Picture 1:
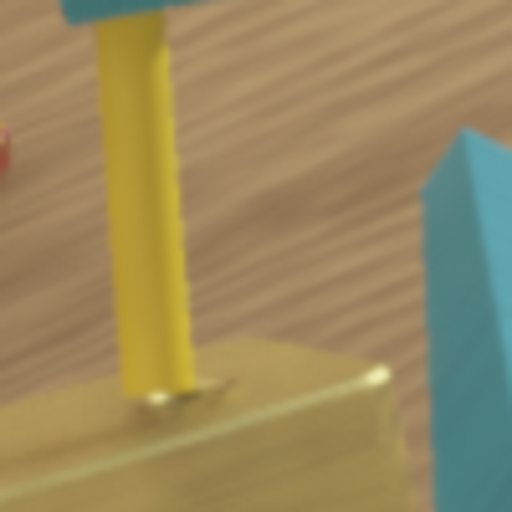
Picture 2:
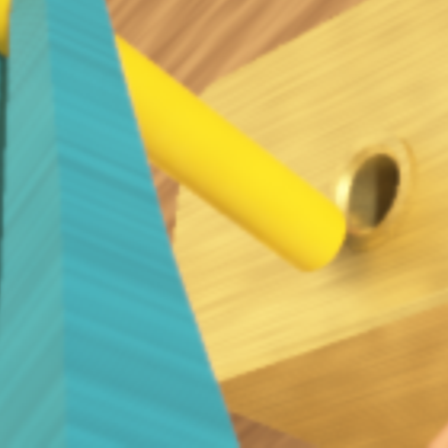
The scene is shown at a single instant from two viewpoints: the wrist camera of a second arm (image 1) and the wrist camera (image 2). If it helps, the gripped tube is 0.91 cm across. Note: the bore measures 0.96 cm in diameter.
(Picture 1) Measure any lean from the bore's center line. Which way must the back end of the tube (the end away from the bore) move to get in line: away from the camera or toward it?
Toward it
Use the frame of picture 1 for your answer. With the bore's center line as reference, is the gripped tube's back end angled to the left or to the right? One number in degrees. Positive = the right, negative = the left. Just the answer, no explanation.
7
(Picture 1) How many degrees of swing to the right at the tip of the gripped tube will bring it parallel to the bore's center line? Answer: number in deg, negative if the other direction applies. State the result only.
7
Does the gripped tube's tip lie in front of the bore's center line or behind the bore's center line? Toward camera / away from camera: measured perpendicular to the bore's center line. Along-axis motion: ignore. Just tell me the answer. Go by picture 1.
In front
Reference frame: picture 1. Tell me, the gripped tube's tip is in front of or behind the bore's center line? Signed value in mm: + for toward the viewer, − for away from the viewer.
7.3
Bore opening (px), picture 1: [191, 390]
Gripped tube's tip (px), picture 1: [158, 392]
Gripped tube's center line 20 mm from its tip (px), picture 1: [145, 236]
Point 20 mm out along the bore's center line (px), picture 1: [160, 242]
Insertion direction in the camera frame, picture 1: [0.18, 0.98, 0.05]
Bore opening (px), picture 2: [367, 188]
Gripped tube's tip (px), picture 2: [315, 236]
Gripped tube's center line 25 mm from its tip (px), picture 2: [182, 136]
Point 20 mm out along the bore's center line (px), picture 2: [243, 127]
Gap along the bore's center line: 2.3 mm
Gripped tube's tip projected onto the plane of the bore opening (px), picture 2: [329, 242]
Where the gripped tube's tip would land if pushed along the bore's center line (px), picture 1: [162, 409]
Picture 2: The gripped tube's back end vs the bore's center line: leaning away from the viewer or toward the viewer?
Toward
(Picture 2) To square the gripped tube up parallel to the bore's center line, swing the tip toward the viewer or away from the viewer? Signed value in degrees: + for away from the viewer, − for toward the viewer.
-6
